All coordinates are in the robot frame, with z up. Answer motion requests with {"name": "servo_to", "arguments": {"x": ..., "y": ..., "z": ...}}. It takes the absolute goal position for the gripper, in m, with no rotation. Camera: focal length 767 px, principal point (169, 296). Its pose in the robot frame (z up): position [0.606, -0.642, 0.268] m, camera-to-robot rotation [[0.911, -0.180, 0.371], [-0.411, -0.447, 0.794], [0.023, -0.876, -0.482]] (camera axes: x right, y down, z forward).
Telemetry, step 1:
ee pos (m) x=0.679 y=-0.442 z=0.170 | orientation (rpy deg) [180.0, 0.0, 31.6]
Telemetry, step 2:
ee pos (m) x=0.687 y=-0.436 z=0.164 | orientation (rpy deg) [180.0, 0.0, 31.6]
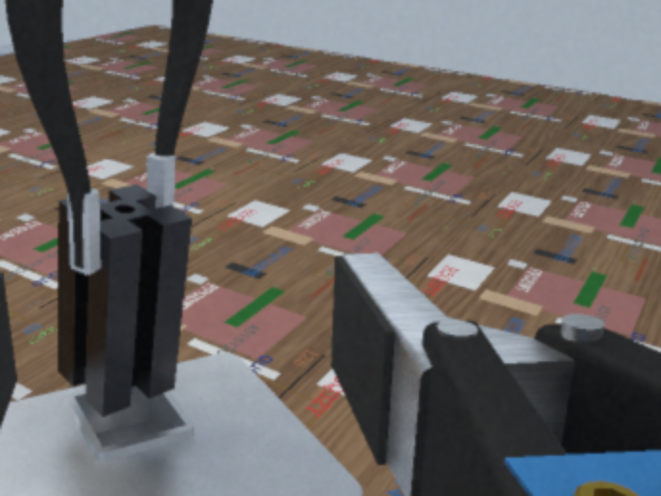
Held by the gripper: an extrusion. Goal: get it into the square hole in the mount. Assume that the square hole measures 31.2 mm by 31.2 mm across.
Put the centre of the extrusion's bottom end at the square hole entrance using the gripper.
{"name": "servo_to", "arguments": {"x": 0.690, "y": -0.440, "z": 0.152}}

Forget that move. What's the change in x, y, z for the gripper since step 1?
x=0.008 y=0.006 z=-0.006
